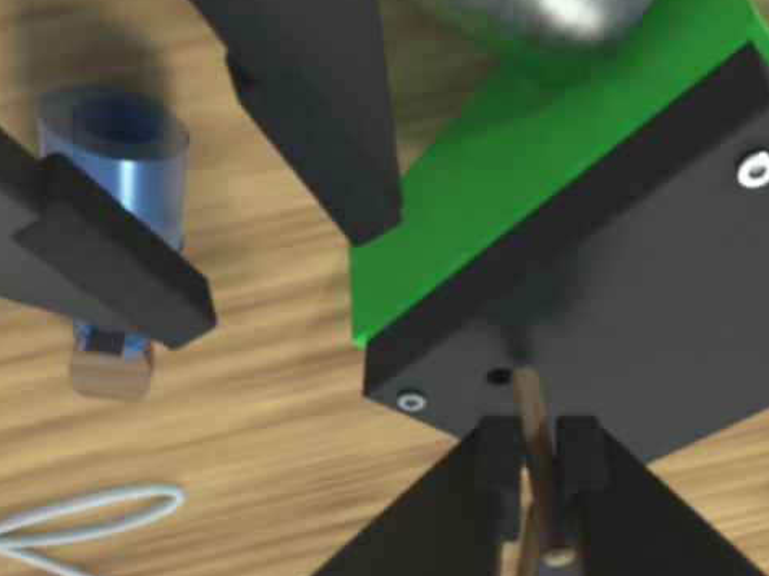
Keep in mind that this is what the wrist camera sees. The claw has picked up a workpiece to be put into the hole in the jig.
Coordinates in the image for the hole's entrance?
(499, 376)
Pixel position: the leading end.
(523, 373)
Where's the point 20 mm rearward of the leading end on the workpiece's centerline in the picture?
(545, 489)
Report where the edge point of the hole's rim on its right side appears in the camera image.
(514, 375)
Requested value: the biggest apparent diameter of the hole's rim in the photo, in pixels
30 px
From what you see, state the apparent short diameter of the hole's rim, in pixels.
18 px
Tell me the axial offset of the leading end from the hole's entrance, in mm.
2.1 mm
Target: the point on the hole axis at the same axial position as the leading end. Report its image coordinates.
(500, 387)
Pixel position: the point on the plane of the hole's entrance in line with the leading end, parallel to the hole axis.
(522, 362)
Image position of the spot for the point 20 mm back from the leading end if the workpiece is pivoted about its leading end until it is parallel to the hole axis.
(532, 494)
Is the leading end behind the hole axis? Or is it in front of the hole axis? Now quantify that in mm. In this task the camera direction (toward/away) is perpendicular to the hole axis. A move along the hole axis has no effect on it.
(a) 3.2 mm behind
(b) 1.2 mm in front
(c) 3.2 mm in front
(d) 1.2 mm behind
c
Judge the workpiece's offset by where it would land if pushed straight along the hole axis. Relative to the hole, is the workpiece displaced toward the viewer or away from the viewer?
Toward the viewer
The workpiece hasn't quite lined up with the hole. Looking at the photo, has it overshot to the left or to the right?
It has overshot to the right.
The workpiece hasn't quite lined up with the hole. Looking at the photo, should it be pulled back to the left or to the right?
It should be pulled back to the left.
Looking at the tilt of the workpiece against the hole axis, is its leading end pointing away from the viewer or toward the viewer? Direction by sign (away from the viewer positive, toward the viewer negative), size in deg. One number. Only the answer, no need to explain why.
3
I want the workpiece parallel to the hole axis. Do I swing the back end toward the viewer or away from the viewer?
Away
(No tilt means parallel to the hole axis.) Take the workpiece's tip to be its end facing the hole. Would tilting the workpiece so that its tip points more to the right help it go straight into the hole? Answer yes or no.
yes
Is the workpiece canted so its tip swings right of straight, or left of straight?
Left
